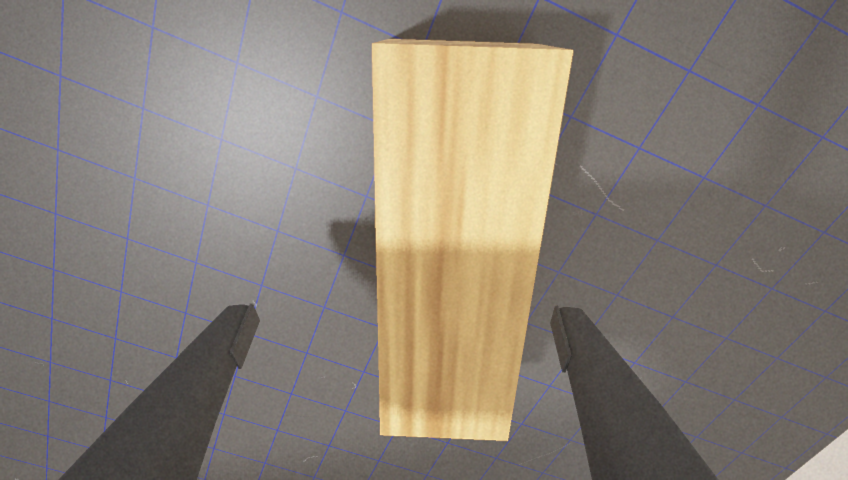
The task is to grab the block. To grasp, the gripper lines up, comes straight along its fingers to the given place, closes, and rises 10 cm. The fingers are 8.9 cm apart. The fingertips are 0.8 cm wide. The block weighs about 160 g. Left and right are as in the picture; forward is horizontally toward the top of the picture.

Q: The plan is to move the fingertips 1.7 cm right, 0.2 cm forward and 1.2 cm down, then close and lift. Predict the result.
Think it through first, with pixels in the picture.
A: Open fingertips: (320, 285) and (597, 287)
Their height above the table: 3.6 cm
Way in: clear.
The fingers overlap it by 0.6 cm from their tips.
Width at the pads: 4.7 cm
Once gripped, the pads press on it head-on.
Weight: about 160 g
Center of mass: (452, 254)
The pads can hold that.
Answer: It's held firmly, and lifts cleanly.

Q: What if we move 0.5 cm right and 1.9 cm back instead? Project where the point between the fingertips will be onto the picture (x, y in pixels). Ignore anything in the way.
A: (418, 361)

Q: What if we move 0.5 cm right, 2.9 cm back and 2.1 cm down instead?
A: (422, 344)

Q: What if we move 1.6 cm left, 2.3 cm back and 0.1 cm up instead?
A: (355, 370)
